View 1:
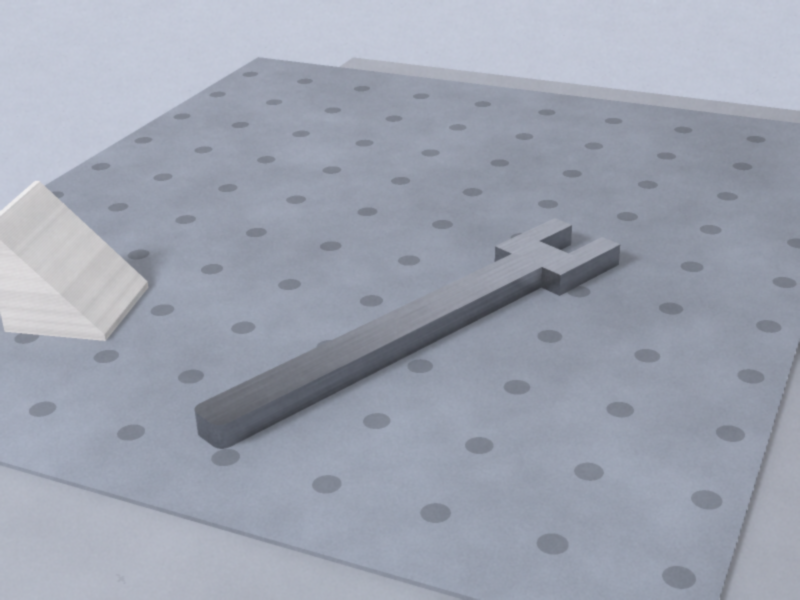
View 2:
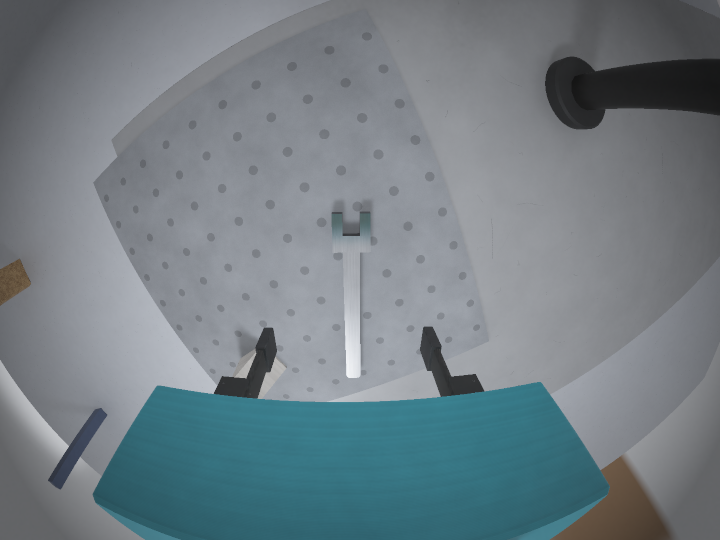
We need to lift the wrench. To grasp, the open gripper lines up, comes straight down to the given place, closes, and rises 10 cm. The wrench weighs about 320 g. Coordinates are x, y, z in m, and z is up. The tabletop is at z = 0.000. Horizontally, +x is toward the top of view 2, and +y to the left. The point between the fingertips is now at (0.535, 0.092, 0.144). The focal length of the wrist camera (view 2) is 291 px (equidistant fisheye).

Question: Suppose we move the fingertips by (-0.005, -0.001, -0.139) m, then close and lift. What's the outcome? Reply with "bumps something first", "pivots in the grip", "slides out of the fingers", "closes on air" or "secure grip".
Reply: secure grip

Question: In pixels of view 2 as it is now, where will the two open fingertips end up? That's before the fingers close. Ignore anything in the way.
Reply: (306, 265) and (391, 265)

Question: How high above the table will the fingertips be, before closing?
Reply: 0.005 m

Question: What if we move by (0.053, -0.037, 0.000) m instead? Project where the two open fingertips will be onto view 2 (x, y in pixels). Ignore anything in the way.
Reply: (330, 257) and (489, 258)

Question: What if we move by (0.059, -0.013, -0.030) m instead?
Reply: (295, 232) and (438, 233)

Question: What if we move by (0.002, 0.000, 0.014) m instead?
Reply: (269, 350) and (426, 349)

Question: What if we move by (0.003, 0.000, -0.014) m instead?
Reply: (279, 323) and (417, 322)

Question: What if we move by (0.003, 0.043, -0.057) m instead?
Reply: (240, 293) and (351, 294)

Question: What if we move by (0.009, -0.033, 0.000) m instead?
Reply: (326, 328) and (471, 323)

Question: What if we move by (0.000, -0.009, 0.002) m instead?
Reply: (288, 341) and (435, 339)

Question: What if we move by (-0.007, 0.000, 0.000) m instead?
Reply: (277, 349) and (420, 348)
